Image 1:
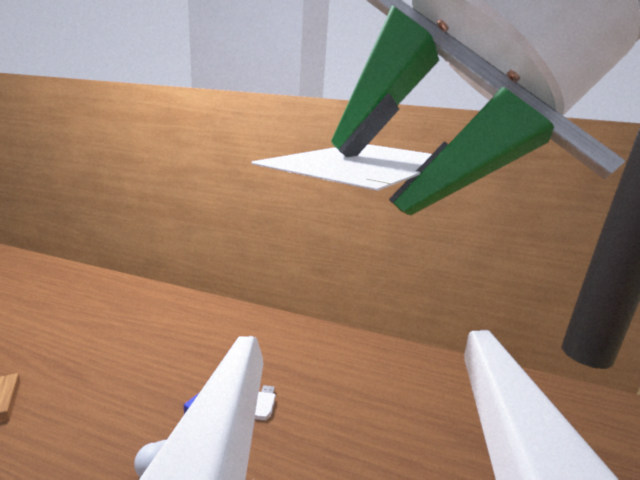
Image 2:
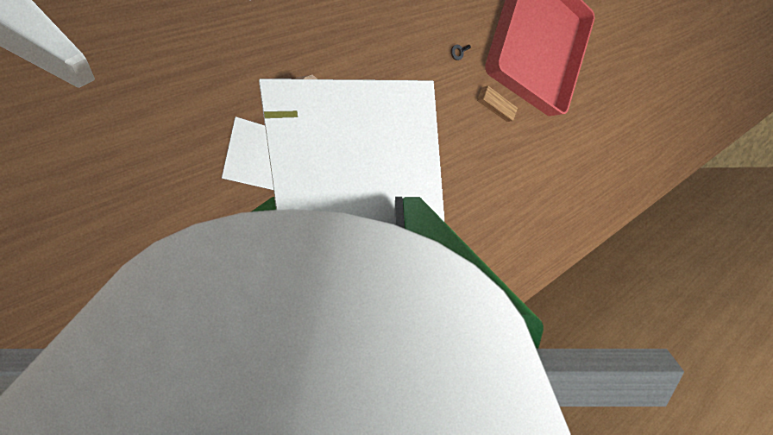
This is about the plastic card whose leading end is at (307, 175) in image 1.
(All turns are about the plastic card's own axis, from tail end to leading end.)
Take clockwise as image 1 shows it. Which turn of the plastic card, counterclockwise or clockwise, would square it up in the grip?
clockwise
